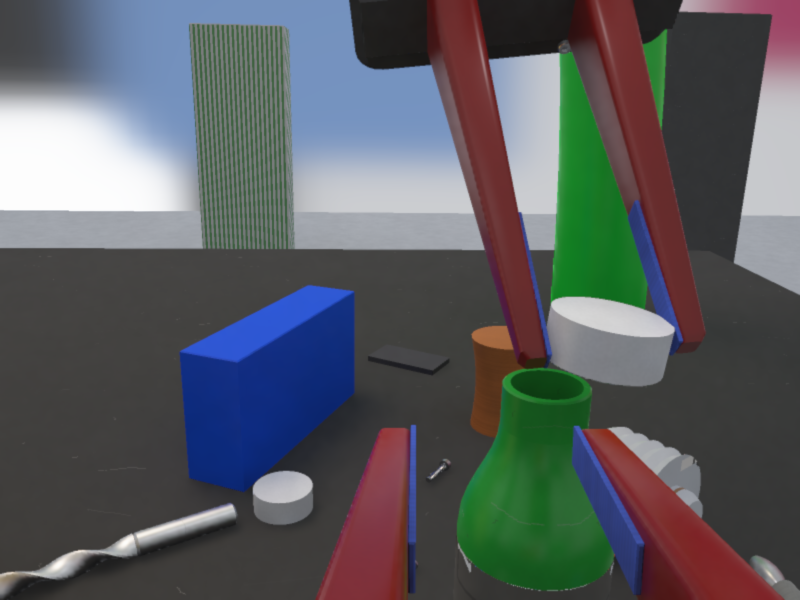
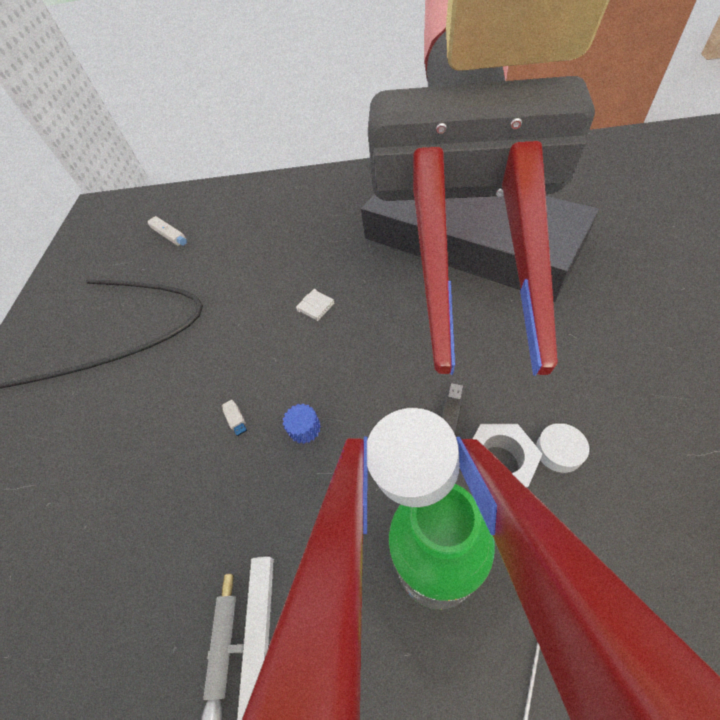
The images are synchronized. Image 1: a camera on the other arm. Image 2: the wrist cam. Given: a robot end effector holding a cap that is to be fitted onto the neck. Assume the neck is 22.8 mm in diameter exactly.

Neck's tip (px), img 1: x=546, y=384
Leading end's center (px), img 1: x=601, y=362
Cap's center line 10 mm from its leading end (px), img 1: x=610, y=322
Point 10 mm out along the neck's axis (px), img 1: x=549, y=347
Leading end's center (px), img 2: x=415, y=462
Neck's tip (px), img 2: x=445, y=515
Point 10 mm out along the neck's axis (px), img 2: x=446, y=508
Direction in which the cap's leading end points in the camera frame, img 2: [0.24, 0.54, 0.81]
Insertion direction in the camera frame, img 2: [0.13, 0.55, 0.83]
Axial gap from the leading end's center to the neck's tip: 11.8 mm
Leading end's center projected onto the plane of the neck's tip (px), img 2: x=416, y=474
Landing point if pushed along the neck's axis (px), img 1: x=596, y=408
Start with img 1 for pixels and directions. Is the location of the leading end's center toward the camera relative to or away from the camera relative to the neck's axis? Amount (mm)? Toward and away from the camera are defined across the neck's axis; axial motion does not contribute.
Toward, 10.7 mm
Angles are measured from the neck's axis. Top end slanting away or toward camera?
away
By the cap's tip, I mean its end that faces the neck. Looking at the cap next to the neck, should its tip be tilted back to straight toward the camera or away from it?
Its tip should be tilted back away from the camera.
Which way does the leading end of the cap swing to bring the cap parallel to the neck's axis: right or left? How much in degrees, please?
Right, 6 deg
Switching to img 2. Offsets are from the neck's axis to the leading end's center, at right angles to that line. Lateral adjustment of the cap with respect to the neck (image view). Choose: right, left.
Right
